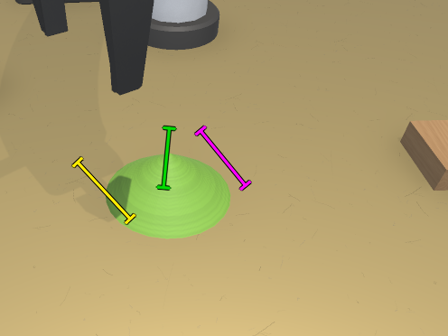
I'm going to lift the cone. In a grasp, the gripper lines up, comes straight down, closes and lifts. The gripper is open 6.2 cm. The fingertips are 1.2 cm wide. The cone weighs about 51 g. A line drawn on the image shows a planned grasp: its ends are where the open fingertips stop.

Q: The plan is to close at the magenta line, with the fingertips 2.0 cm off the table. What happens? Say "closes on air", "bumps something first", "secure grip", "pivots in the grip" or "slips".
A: closes on air
